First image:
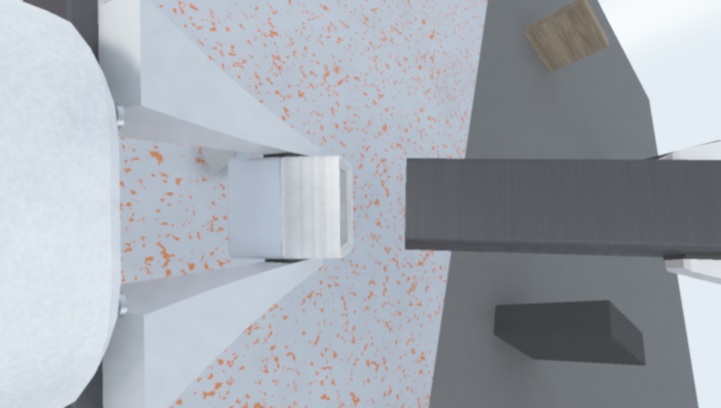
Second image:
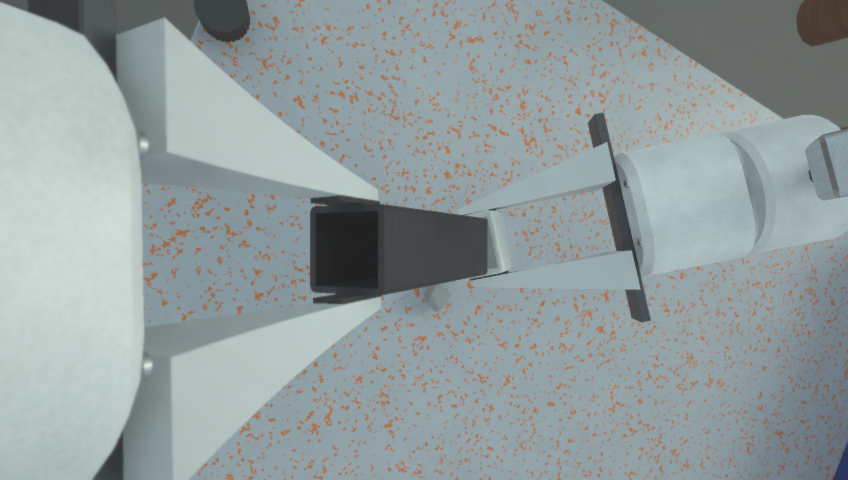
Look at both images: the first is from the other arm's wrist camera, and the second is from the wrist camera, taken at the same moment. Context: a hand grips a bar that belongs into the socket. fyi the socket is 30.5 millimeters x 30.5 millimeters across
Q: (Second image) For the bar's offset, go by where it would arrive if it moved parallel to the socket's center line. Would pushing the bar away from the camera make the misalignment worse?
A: No
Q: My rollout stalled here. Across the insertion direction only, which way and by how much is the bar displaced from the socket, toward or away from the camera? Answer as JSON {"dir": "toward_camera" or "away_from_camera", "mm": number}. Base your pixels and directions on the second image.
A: {"dir": "toward_camera", "mm": 5}
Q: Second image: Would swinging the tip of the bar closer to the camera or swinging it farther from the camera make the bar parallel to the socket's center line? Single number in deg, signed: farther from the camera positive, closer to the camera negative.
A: 0
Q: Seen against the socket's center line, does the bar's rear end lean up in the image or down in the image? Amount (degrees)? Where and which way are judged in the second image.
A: Up, 2 degrees
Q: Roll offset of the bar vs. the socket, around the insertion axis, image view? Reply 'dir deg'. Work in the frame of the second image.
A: cw 11
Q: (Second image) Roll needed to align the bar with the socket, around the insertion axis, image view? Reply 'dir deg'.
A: ccw 11
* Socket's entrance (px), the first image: [346, 206]
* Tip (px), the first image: [405, 206]
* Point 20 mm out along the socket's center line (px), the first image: [397, 205]
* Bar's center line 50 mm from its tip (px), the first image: [543, 209]
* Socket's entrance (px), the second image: [466, 247]
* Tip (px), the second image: [460, 246]
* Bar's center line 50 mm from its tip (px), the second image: [419, 247]
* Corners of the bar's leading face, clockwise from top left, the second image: [435, 219], [487, 217], [487, 275], [435, 273]
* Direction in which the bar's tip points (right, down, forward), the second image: [0.44, 0.00, 0.90]
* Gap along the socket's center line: 23 mm
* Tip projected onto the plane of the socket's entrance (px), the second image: [475, 244]
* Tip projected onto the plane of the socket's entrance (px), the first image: [345, 207]
